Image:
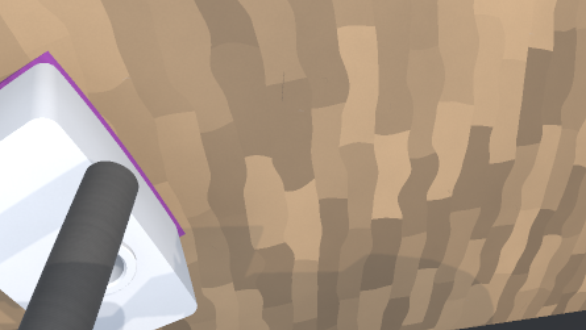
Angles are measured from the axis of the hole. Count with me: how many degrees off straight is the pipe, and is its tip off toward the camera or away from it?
6 degrees, toward the camera.
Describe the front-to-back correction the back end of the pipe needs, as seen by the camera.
Leaning toward the camera
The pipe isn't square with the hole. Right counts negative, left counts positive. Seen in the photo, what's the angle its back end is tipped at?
20°
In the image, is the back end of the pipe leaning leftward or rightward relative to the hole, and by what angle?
Leftward, 20°
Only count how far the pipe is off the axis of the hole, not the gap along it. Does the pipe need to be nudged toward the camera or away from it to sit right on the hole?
Away from it
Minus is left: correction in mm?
-6.7 mm
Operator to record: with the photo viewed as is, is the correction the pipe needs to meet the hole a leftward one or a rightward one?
Leftward
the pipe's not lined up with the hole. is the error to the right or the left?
to the right
